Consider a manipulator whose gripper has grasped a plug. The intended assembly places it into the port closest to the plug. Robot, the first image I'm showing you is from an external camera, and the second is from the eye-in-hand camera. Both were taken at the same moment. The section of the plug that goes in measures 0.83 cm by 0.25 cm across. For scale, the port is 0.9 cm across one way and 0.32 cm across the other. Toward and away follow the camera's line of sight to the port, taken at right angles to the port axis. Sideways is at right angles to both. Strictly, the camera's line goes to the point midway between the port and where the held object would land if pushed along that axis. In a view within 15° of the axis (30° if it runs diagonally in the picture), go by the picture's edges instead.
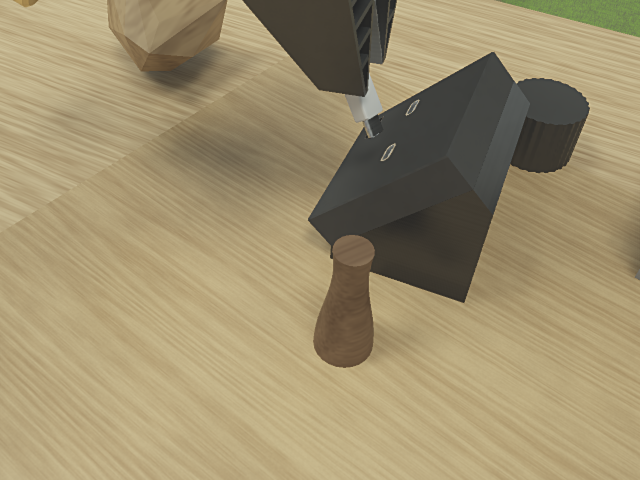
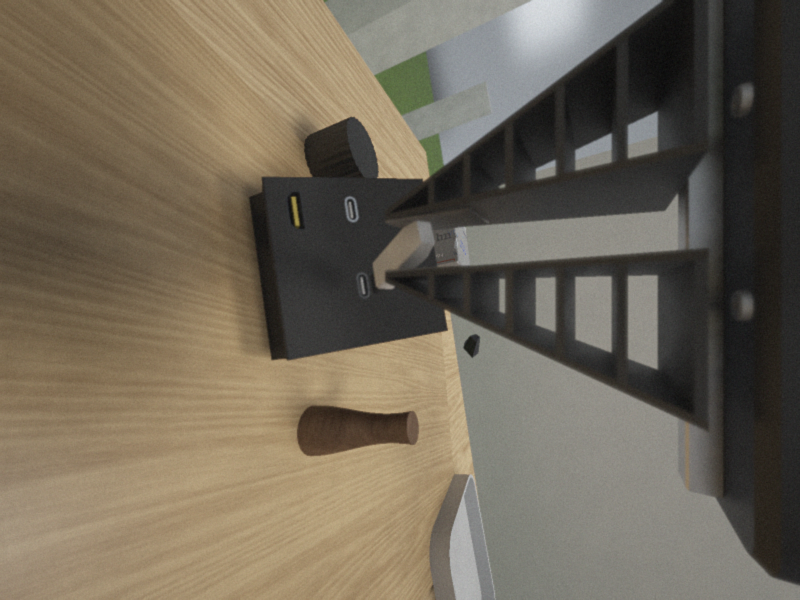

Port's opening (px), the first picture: (388, 152)
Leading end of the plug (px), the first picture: (376, 134)
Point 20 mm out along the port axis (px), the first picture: (355, 112)
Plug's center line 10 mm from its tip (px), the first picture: (366, 109)
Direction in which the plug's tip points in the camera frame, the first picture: [0.38, 0.88, 0.28]
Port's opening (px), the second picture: (363, 285)
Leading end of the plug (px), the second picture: (374, 284)
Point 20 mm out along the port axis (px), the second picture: (378, 276)
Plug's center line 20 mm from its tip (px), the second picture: (399, 258)
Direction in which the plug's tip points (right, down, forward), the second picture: [-0.47, 0.38, 0.79]
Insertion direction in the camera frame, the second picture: [-0.37, 0.11, 0.92]
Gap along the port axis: 9.0 mm
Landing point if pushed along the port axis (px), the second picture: (367, 287)
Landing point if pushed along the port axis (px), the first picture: (390, 152)
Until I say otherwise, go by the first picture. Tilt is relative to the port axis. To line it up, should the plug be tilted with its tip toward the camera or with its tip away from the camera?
Tilt it 6° with its tip away from the camera.
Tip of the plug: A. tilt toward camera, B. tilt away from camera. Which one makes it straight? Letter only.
B
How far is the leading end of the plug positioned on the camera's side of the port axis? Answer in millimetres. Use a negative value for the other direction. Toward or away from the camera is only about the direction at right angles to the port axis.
+1.9
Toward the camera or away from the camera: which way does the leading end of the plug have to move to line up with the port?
Away
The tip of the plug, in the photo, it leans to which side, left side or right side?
left
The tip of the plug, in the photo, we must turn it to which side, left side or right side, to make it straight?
right
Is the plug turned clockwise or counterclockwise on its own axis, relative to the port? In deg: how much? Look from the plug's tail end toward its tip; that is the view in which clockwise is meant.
Clockwise, 7°
